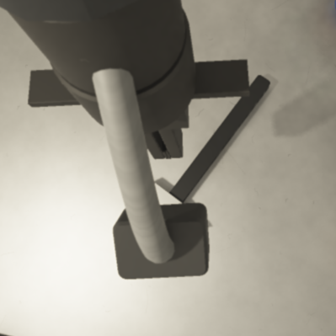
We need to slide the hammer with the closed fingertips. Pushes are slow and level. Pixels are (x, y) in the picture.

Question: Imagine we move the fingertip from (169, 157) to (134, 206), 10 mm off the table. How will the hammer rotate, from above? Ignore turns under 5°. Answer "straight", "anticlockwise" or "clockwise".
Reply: anticlockwise

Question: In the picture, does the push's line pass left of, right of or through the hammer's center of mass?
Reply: Left of it

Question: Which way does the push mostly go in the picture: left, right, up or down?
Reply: down
